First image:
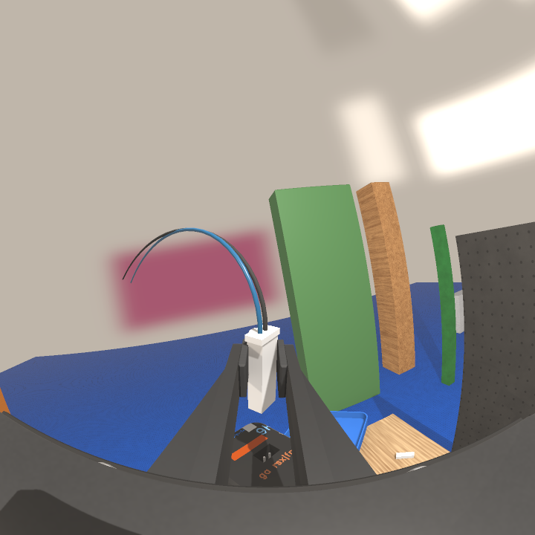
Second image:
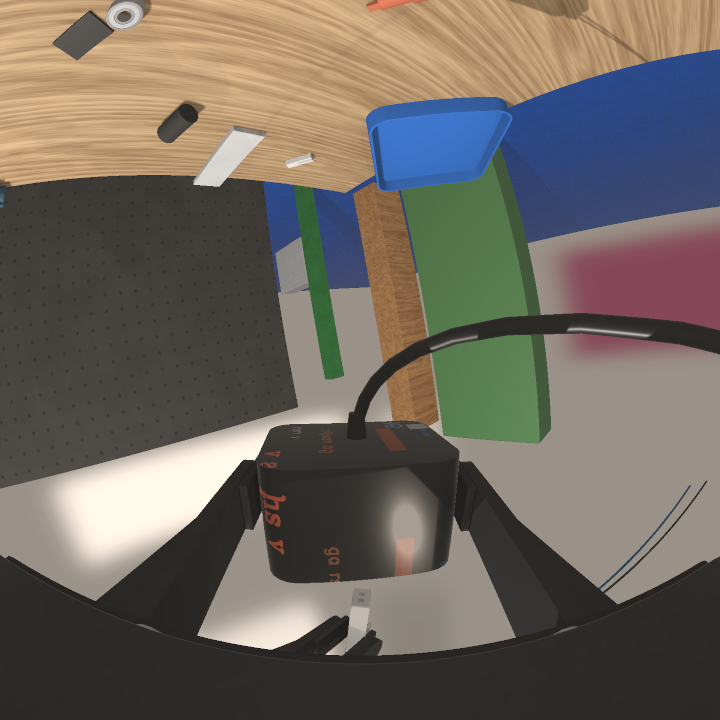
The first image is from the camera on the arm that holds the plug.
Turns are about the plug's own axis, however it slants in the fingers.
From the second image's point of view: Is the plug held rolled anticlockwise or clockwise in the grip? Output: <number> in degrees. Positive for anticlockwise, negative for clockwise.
+32
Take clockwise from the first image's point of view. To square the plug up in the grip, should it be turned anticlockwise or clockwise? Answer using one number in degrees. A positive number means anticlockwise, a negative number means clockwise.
+32
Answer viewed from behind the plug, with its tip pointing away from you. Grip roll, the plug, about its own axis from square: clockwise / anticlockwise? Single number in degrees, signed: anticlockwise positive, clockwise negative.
-32
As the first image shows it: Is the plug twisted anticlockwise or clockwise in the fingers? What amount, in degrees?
clockwise, 32°
